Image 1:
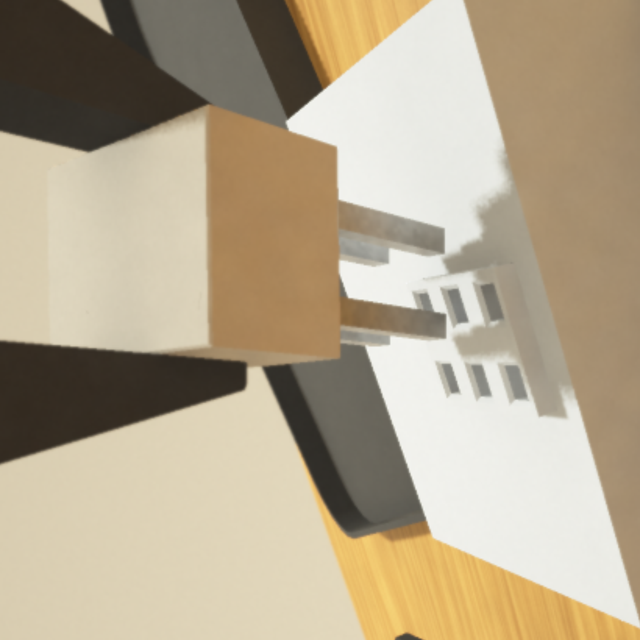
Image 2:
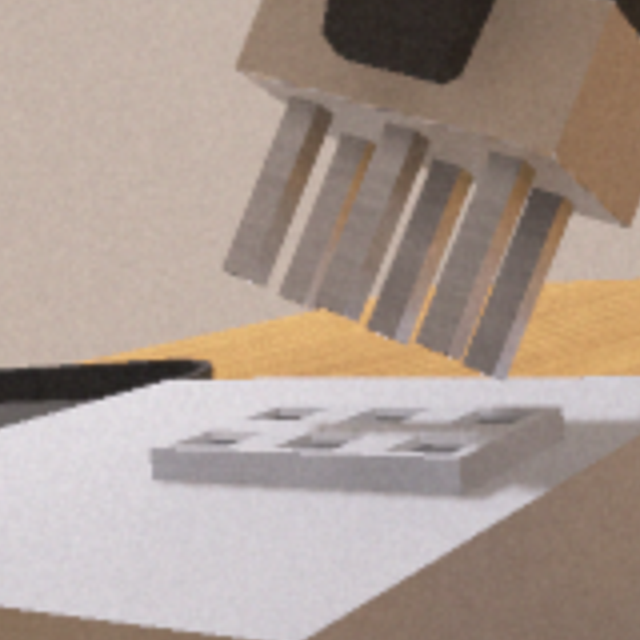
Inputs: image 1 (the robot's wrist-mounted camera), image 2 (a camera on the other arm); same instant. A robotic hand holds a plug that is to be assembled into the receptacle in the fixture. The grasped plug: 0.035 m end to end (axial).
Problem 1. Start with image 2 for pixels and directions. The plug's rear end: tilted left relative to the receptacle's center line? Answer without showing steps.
No

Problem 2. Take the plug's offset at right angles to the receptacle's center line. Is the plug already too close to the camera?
No

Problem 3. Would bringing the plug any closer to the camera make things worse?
No

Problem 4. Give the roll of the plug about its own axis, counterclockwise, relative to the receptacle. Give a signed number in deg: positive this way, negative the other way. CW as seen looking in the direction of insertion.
2

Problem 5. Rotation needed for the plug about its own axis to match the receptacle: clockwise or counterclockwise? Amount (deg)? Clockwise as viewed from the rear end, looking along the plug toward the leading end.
Clockwise, 2°

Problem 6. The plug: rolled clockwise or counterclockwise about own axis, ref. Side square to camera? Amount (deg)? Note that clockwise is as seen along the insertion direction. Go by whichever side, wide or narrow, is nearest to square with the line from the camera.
Clockwise, 29°

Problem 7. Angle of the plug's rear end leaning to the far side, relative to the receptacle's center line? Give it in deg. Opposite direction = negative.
8
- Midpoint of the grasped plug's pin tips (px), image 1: (381, 293)
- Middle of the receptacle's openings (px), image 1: (467, 345)
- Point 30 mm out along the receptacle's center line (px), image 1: (264, 408)
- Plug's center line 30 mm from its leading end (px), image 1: (166, 256)
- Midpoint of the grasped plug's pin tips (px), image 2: (362, 325)
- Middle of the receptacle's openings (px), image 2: (354, 427)
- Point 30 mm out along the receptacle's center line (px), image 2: (321, 116)
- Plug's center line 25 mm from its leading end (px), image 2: (450, 103)
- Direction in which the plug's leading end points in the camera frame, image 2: [-0.37, 0.93, -0.02]
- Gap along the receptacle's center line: 8.5 mm
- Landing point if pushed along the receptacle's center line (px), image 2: (370, 405)
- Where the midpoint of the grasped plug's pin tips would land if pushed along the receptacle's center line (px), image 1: (434, 280)
